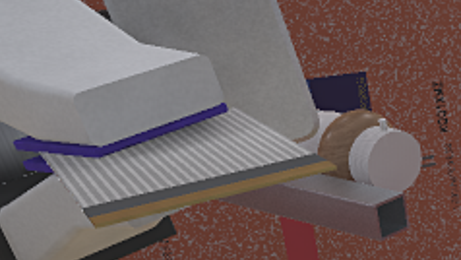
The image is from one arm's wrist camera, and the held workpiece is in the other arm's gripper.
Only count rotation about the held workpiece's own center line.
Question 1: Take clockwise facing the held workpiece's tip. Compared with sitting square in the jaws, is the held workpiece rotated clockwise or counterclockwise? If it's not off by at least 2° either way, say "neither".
Clockwise
